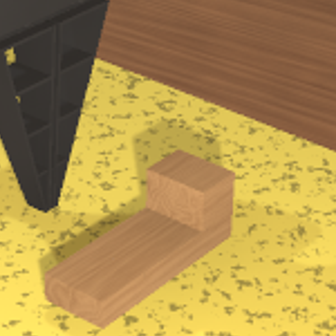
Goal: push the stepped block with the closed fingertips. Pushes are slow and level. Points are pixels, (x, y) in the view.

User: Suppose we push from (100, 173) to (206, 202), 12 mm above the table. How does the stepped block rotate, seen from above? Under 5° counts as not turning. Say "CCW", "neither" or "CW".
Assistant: CW
